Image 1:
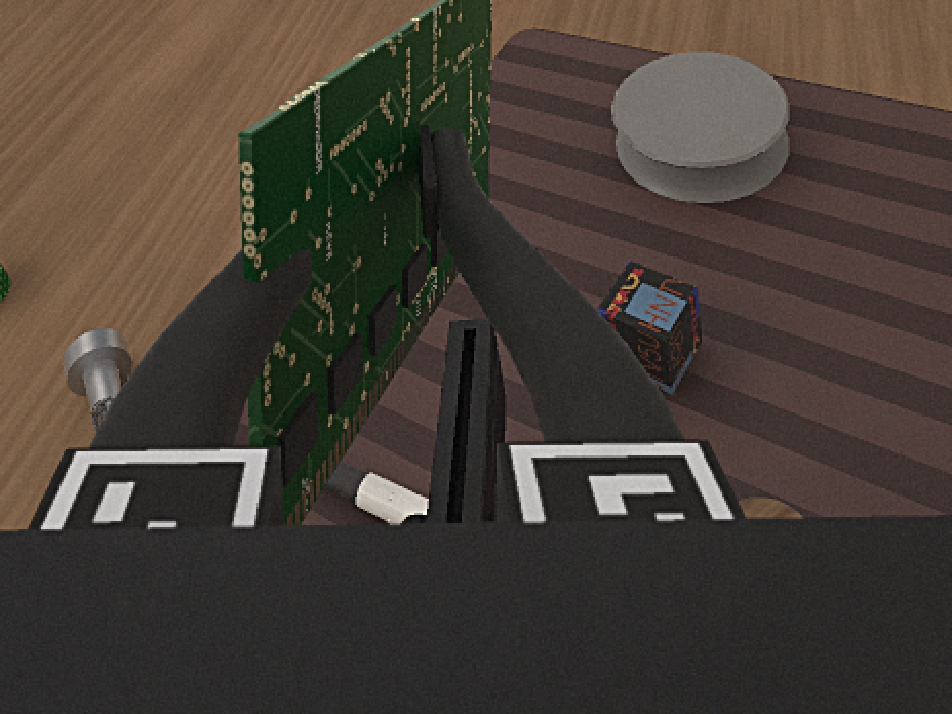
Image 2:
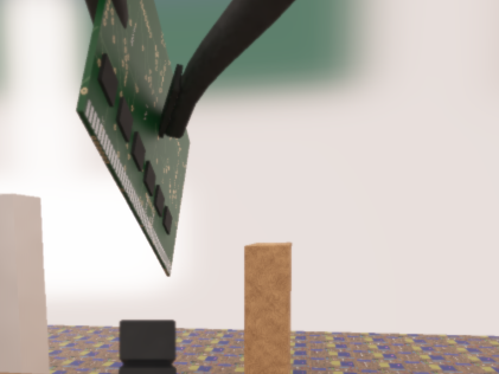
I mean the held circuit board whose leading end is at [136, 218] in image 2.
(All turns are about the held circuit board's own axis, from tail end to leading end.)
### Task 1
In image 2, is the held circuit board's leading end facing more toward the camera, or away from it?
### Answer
toward
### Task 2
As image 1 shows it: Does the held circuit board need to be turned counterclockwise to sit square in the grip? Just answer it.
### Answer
yes
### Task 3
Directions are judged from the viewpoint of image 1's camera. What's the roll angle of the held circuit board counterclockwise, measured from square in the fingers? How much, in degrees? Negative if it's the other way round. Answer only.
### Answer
-21.4
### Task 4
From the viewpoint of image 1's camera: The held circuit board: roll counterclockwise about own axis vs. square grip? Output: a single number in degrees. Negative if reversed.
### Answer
-21.4
